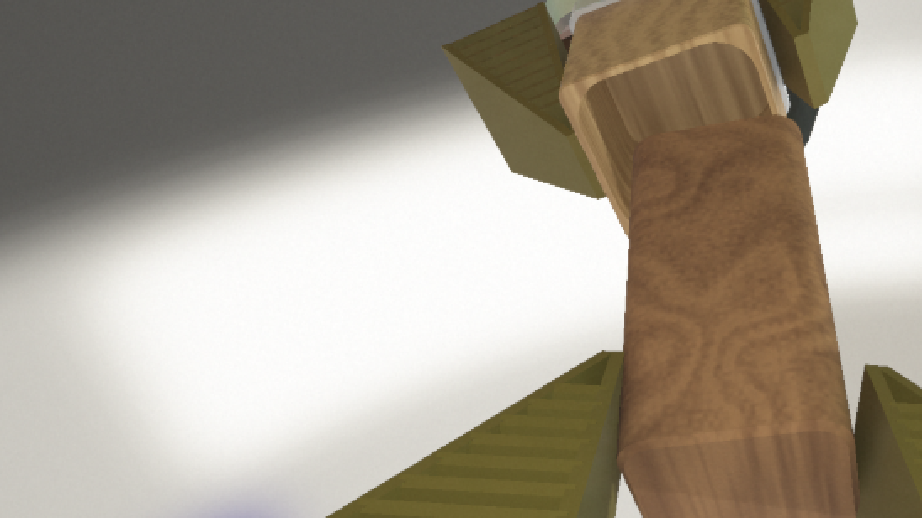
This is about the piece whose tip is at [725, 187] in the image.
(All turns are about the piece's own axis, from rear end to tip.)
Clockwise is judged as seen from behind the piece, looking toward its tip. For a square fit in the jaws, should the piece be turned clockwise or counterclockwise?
clockwise

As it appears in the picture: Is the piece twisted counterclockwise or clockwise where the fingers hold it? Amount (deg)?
12.2° counterclockwise

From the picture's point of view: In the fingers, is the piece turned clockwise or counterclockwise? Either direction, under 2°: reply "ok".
counterclockwise
